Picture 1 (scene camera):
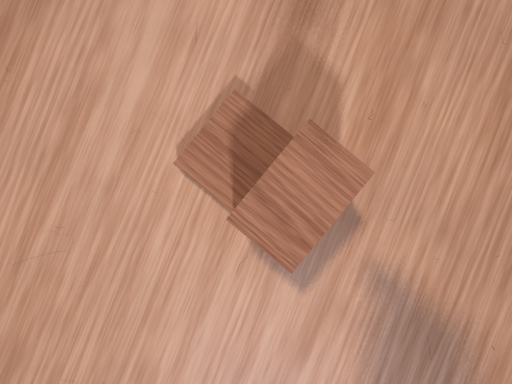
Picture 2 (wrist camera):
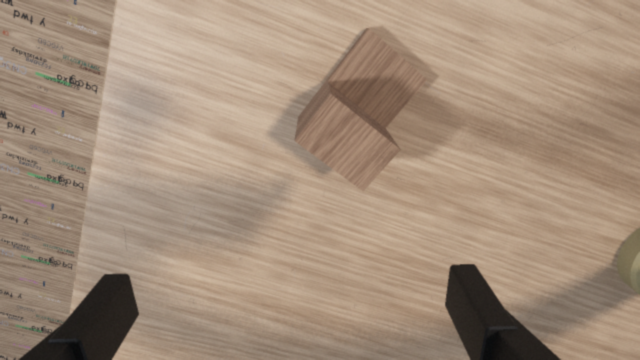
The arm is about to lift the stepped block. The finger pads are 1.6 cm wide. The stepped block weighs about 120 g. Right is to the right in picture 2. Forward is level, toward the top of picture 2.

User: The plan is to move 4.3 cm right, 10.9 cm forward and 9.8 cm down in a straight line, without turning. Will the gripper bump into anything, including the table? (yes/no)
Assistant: no
